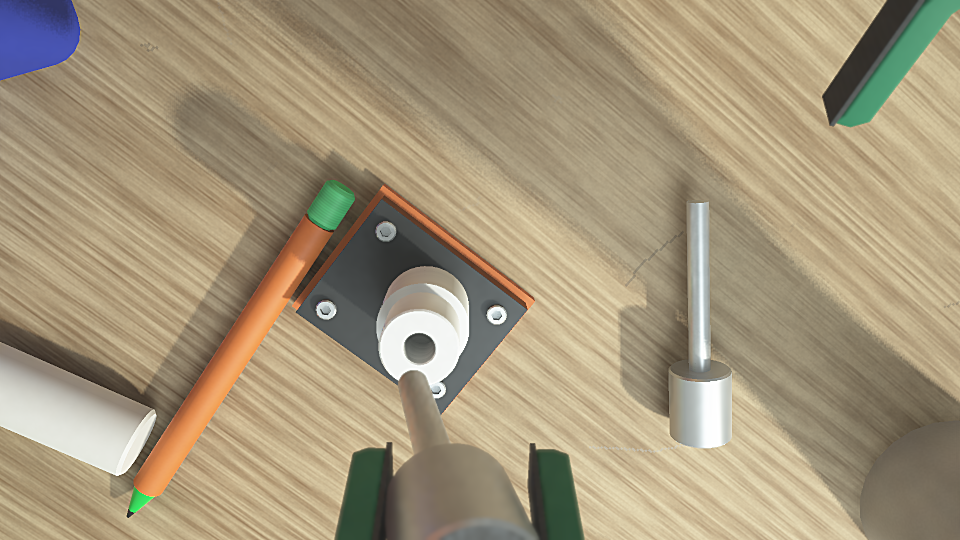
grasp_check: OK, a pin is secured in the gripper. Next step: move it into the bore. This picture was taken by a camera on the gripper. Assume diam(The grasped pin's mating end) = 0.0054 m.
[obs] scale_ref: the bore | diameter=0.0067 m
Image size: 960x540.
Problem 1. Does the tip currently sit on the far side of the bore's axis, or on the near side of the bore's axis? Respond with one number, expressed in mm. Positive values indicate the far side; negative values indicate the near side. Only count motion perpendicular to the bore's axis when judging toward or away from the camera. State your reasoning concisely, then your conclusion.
Tip at x=413, y=384, bore at x=419, y=348
Gap along the axis ≈ 23.2 mm
Pushed straight in, it lands at x=420, y=342
Its miss has a component of 6.7 px to the near side
Scale that way ≈ 4.62 px/mm
Offset = 6.7 / 4.62 = 1.5 mm
Answer: -1.5

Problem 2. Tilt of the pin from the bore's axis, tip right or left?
left

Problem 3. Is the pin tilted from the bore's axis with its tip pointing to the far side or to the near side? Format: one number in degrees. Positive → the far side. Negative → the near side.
4

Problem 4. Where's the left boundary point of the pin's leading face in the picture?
x=398, y=382

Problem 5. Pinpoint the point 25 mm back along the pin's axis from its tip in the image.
x=430, y=441

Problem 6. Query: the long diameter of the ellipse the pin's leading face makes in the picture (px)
31

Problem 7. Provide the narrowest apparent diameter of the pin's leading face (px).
29

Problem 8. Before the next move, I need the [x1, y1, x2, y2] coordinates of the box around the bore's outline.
[402, 333, 435, 364]

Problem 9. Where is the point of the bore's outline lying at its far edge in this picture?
x=416, y=363

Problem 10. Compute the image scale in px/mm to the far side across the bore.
4.6

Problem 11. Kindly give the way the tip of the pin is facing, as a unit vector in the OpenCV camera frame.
[-0.18, -0.18, 0.97]

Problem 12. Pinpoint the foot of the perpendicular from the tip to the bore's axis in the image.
x=411, y=391

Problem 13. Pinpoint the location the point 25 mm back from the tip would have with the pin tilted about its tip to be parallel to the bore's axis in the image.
x=401, y=449
